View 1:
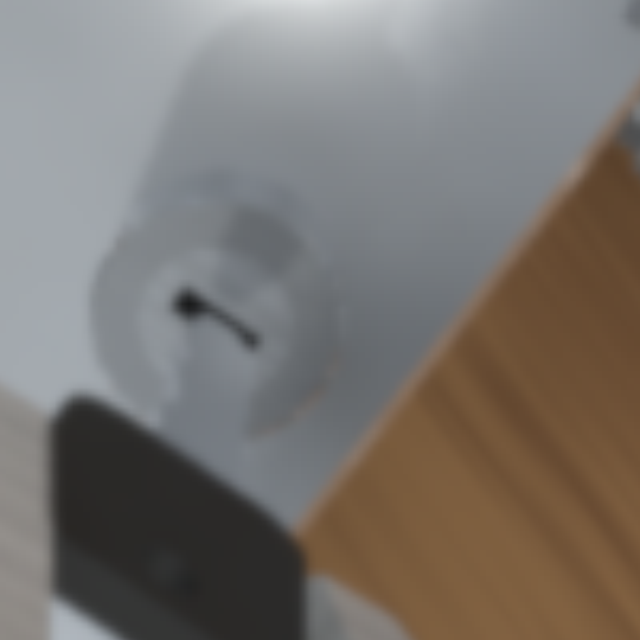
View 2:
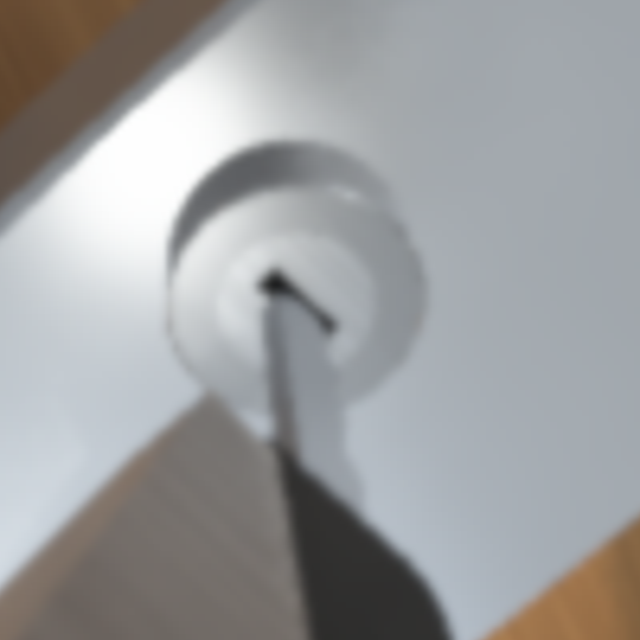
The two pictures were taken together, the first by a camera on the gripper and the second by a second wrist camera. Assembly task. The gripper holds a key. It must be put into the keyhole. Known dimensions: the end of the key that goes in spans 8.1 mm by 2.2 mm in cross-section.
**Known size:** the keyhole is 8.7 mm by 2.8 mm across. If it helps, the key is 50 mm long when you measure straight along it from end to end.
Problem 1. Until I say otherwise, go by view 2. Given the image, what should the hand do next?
It's lined up and straight, so slide it straight in.
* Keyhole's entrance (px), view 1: x=215, y=323
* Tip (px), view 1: x=213, y=331
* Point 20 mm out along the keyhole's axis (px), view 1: x=195, y=405
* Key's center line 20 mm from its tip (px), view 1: x=193, y=416
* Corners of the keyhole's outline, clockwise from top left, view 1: x=184, y=284, x=263, y=338, x=245, y=362, x=167, y=308
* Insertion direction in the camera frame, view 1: [0.09, -0.18, 0.98]
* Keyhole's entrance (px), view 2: x=297, y=306
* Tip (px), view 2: x=299, y=317
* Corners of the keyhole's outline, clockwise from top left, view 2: x=252, y=284, x=275, y=264, x=341, y=327, x=318, y=346
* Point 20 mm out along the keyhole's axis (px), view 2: x=315, y=422
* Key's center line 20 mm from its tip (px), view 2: x=318, y=437
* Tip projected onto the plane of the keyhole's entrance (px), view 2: x=297, y=306
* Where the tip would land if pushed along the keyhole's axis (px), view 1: x=215, y=323
